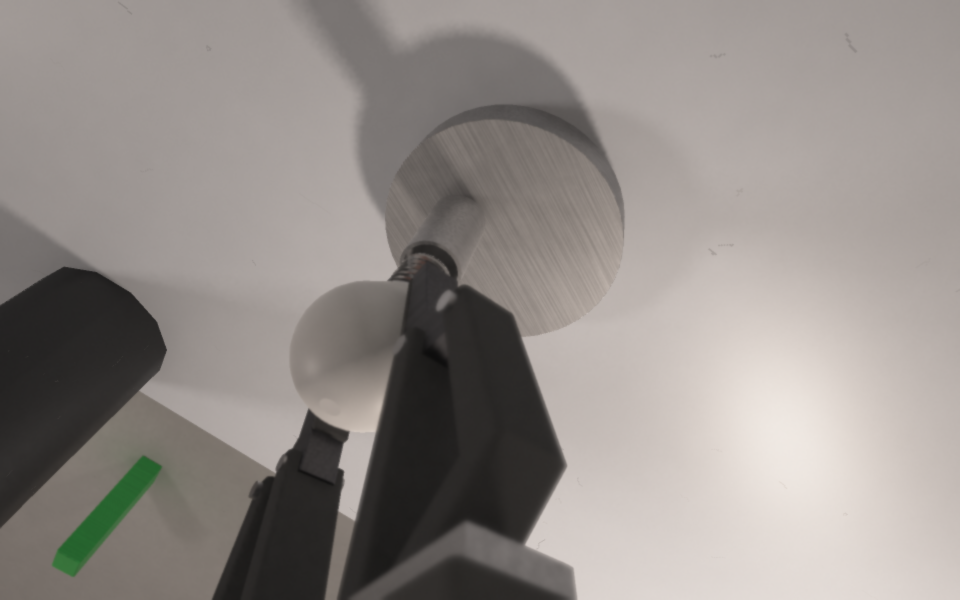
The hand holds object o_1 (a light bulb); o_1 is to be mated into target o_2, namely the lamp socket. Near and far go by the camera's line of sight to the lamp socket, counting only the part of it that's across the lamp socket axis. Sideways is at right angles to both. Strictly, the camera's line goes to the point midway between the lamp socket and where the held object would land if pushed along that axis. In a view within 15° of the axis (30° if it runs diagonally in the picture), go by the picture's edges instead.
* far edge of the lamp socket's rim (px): (419, 289)
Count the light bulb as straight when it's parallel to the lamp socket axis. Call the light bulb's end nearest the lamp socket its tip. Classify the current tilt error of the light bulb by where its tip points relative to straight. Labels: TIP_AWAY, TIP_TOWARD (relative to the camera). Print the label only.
TIP_TOWARD
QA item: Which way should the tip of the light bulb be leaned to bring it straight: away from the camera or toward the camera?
The tip should be leaned 4° away from the camera.
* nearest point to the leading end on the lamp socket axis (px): (427, 275)
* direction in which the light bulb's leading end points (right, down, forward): [0.31, -0.55, 0.77]
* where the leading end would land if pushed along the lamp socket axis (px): (429, 270)
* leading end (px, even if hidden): (426, 275)
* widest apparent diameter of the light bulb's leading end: 50 px
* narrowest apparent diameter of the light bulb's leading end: 38 px
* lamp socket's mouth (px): (430, 269)
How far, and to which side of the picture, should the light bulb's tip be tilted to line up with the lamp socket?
4° to the left
